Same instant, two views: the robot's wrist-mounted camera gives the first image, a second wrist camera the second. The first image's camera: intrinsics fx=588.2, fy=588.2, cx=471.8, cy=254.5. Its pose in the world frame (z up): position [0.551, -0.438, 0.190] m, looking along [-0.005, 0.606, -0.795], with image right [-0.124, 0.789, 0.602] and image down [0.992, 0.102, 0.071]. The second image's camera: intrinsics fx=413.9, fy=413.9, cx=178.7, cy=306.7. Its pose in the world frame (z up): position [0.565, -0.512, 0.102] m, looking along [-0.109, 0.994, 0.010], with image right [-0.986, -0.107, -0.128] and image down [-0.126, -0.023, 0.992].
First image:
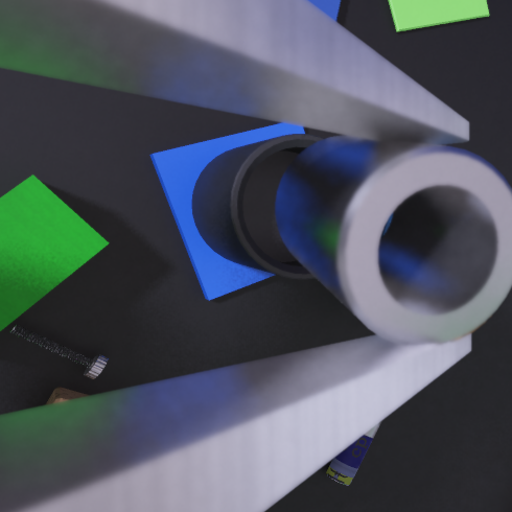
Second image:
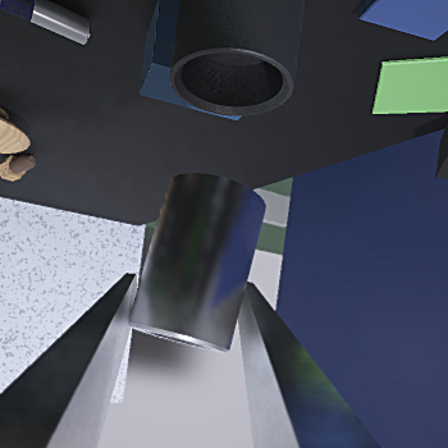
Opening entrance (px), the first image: (306, 207)
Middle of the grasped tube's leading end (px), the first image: (349, 208)
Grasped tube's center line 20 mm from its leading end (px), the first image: (380, 222)
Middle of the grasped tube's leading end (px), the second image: (216, 198)
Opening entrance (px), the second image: (230, 87)
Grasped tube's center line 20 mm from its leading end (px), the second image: (200, 257)
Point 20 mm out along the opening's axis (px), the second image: (222, 147)
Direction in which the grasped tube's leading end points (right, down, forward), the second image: [0.26, -0.96, 0.12]
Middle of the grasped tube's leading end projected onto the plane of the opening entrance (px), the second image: (231, 79)
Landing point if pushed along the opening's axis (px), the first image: (289, 207)

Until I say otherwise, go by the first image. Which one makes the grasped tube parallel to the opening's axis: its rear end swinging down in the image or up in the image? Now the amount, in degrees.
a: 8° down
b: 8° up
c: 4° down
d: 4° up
b

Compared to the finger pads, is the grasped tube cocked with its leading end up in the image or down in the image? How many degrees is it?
11° up

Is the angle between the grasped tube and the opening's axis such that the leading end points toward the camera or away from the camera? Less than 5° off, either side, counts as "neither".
Away

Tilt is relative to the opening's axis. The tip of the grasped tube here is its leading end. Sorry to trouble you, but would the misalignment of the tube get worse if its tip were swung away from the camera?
Yes

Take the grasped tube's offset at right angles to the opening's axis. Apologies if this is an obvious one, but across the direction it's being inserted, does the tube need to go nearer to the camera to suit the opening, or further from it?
further

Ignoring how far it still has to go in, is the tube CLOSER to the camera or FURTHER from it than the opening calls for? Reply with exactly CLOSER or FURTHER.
CLOSER
